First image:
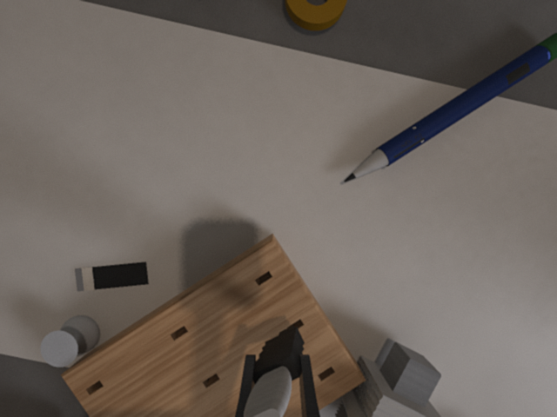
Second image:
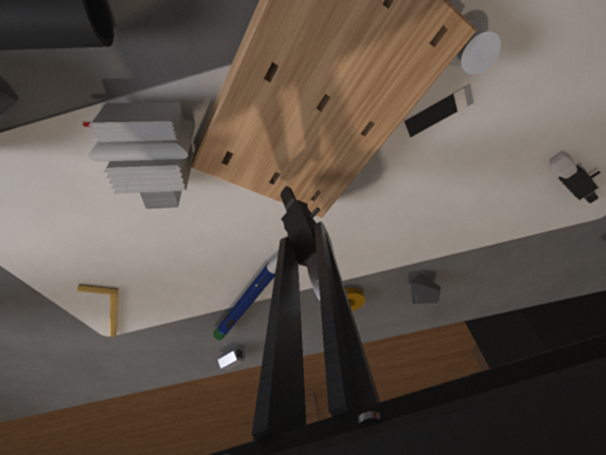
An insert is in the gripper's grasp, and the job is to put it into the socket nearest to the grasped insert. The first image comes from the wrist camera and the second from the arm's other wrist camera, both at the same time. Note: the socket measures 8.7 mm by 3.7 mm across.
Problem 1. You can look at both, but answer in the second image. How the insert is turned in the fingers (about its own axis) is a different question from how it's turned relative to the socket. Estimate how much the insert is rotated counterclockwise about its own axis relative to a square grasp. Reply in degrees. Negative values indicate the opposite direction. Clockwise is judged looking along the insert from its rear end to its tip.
26
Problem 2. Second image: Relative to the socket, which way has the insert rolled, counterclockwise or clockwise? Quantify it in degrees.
clockwise, 6°
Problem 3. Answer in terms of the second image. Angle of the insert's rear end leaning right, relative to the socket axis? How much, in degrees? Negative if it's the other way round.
10
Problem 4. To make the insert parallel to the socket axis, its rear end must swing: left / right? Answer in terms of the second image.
left
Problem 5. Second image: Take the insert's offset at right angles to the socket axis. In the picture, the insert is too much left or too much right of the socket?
Too much right
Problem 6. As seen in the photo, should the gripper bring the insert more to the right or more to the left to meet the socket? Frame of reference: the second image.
It should bring it more to the left.
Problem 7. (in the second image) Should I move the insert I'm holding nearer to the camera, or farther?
I should move it nearer.
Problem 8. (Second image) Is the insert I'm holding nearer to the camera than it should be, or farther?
It's farther than it should be.
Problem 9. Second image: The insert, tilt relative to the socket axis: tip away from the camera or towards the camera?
towards
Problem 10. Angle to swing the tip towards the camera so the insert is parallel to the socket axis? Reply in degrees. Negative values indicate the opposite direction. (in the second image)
-5
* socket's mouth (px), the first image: [295, 326]
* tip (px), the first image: [288, 329]
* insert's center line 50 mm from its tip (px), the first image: [275, 374]
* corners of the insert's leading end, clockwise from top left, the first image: [282, 330], [292, 325], [293, 329], [284, 333]
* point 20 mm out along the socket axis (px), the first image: [298, 345]
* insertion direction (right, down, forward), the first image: [-0.02, -0.03, 1.00]
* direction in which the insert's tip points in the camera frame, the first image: [0.12, 0.12, 0.99]
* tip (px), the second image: [284, 189]
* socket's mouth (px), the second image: [274, 178]
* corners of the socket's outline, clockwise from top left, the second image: [275, 171], [281, 174], [274, 184], [268, 182]
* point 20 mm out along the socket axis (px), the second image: [277, 199]
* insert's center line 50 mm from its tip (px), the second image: [312, 255]
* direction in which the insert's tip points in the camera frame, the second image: [-0.31, -0.71, 0.63]
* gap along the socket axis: 10.4 mm
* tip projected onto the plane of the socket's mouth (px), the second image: [283, 179]
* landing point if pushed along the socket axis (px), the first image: [287, 321]
